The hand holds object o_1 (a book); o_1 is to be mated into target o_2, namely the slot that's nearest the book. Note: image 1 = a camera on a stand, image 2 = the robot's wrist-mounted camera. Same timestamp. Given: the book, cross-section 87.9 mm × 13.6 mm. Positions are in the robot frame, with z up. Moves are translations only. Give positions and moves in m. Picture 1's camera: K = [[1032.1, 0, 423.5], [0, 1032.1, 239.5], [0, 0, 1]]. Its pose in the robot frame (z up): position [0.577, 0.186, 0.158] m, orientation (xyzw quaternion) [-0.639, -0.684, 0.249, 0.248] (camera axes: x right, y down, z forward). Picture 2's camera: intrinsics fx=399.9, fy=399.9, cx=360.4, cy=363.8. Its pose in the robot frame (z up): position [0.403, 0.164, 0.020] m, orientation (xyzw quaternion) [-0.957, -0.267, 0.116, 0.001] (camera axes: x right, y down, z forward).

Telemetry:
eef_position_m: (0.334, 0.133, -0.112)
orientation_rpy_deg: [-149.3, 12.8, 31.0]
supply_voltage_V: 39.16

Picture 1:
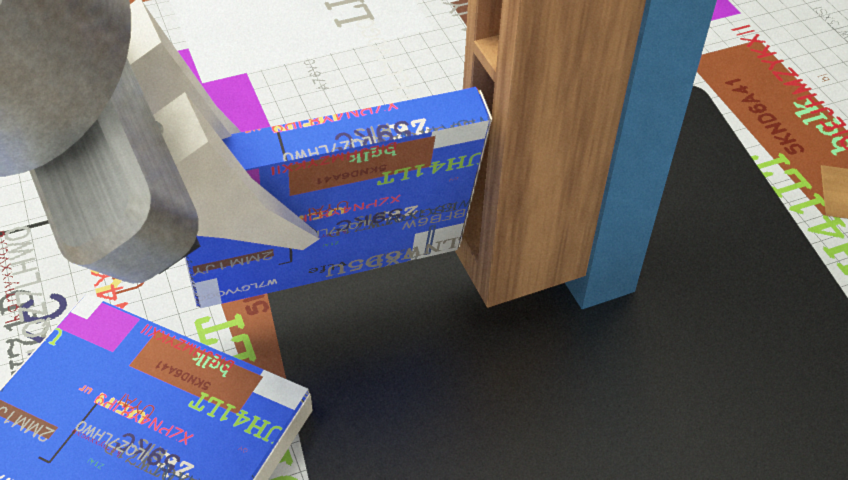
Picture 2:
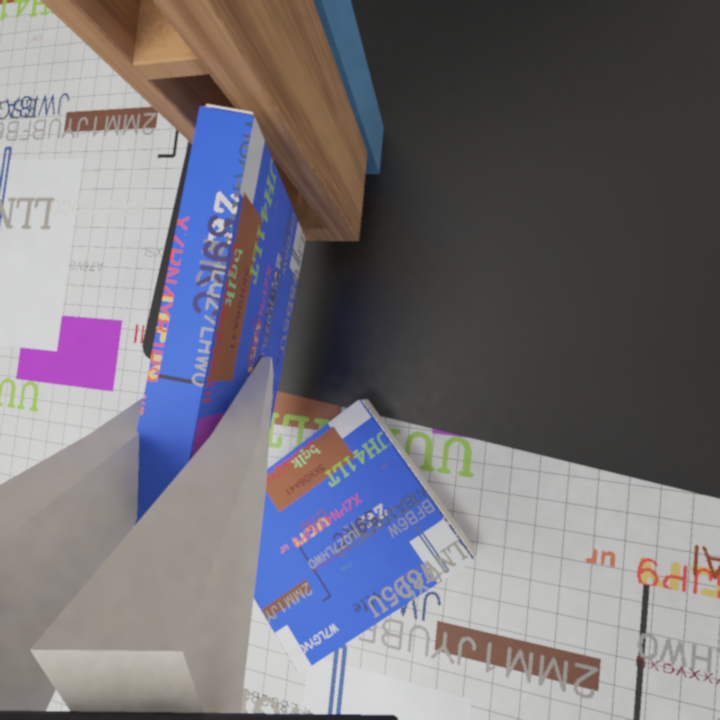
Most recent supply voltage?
39.16 V
